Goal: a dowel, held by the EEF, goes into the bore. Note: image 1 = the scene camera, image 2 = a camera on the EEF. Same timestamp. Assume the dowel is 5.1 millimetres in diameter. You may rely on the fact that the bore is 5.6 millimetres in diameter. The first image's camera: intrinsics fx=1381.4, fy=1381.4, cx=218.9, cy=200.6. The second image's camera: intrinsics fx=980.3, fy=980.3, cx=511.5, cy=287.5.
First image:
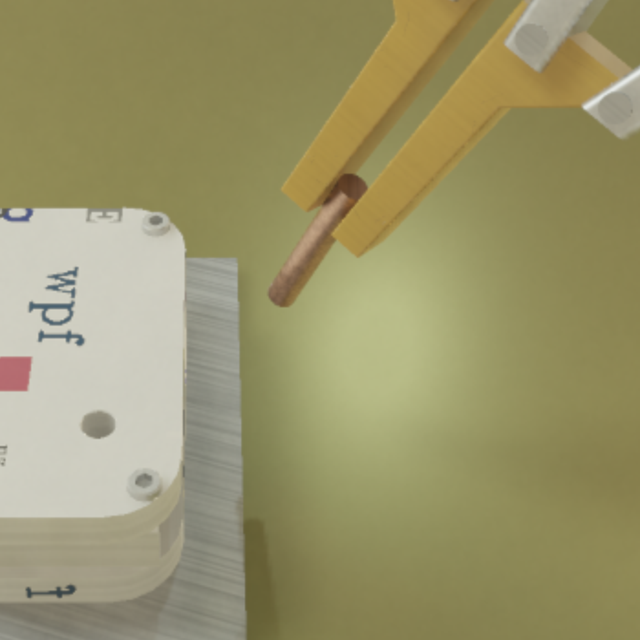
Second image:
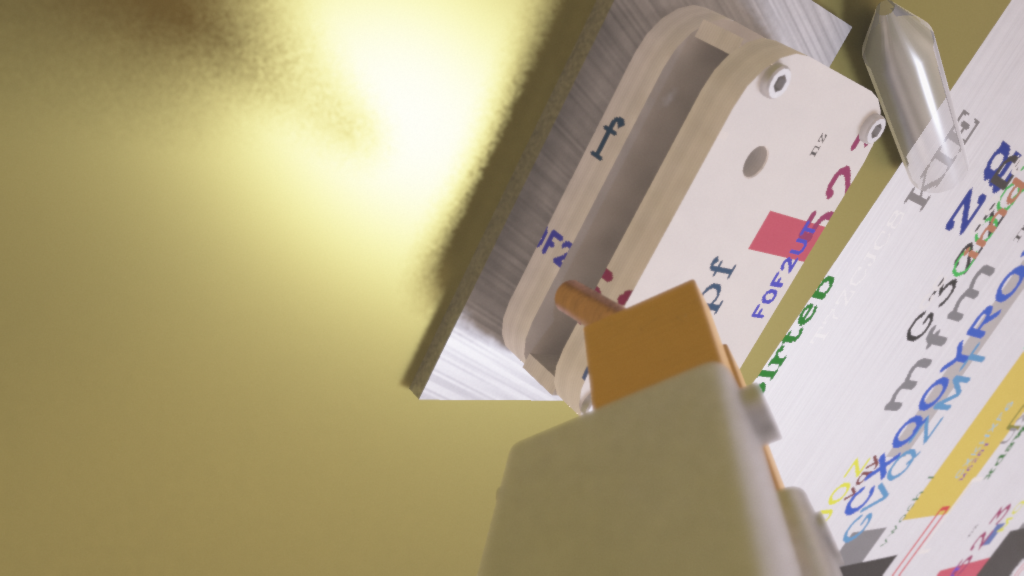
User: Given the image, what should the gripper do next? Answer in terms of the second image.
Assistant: Swing the dowel's tail end 8 deg down in the image and 21 deg away from the camera, pivoting on its tip. Shift the dowel 33.0 mm up in the image and 23.8 mm away from the camera. Then push it straight in.
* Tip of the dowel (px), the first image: (281, 294)
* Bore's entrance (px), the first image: (98, 424)
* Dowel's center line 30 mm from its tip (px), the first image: (347, 195)
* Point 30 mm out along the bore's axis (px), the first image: (87, 288)
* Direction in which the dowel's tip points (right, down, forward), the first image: [-0.31, 0.58, 0.76]
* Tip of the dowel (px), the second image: (570, 296)
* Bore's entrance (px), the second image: (755, 162)
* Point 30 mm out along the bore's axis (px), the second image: (912, 253)
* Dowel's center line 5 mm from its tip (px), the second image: (586, 306)
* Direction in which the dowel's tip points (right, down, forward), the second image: [-0.43, -0.28, 0.86]
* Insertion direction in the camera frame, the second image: [-0.59, -0.52, 0.62]
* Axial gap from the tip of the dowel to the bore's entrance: 2.1 mm
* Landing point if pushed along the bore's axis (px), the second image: (561, 289)
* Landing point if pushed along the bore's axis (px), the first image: (280, 303)
